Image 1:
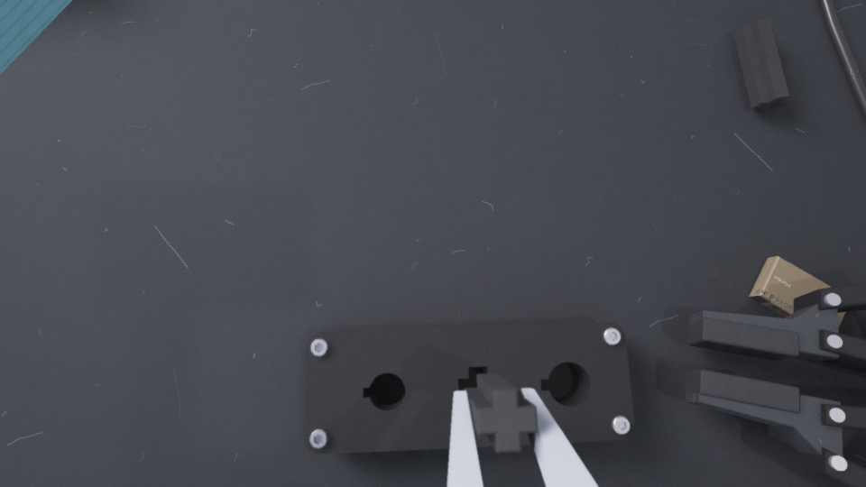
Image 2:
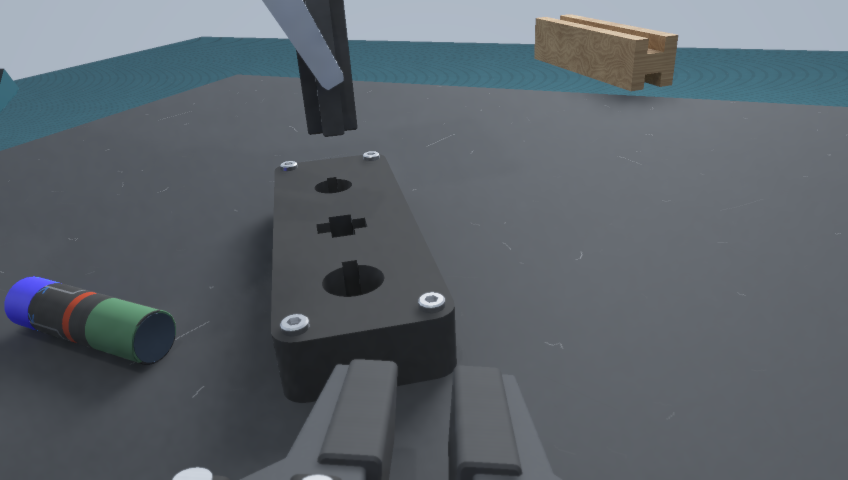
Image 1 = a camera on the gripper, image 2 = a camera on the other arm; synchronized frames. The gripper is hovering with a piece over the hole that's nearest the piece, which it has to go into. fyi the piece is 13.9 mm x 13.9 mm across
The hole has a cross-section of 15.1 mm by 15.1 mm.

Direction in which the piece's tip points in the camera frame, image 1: [-0.01, 0.18, 0.98]
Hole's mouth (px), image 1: (478, 387)
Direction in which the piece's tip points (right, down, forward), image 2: [0.06, 0.90, 0.44]
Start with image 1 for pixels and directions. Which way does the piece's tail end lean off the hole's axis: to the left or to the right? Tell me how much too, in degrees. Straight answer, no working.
Left, 1.2°
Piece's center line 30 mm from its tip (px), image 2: (318, 19)
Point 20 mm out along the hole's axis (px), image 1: (486, 395)
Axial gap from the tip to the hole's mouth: 30 mm
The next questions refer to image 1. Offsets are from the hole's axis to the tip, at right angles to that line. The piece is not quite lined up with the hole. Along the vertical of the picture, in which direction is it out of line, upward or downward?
Upward
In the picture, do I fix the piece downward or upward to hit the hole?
Fix it downward in the picture.
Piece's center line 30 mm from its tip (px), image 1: (502, 414)
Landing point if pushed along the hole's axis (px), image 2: (344, 223)
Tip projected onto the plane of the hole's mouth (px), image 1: (475, 385)
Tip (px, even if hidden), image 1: (487, 396)
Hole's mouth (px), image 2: (341, 225)
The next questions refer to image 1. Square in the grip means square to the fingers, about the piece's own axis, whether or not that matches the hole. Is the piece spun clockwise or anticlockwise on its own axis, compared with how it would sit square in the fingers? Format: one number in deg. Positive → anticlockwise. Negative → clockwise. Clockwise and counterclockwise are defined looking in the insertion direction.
0.0
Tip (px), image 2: (332, 130)
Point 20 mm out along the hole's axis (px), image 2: (333, 163)
